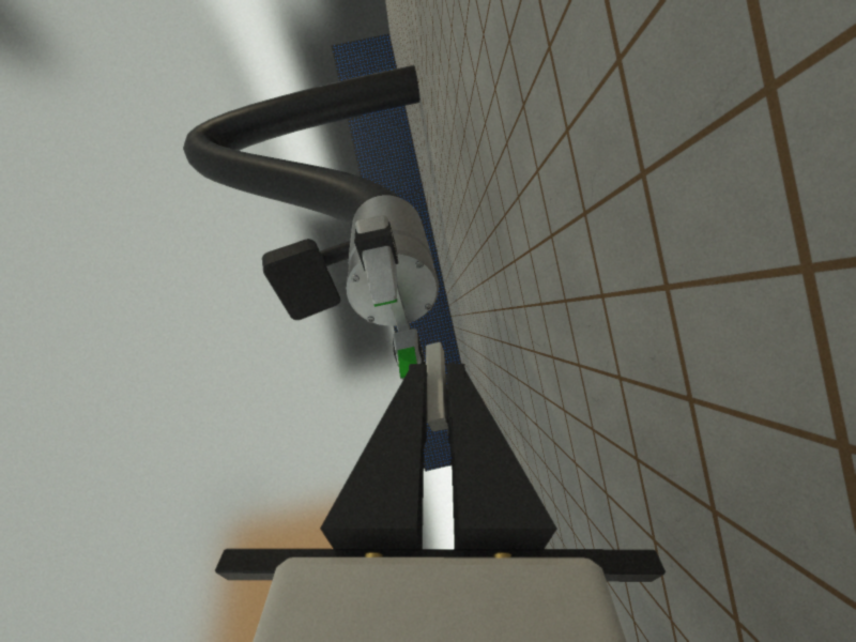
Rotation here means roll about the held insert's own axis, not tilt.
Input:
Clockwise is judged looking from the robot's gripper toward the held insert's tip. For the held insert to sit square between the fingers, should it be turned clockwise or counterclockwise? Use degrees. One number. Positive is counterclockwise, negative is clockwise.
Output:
-16.0
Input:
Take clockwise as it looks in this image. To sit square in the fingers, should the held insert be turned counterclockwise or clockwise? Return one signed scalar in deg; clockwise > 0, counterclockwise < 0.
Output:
16.0
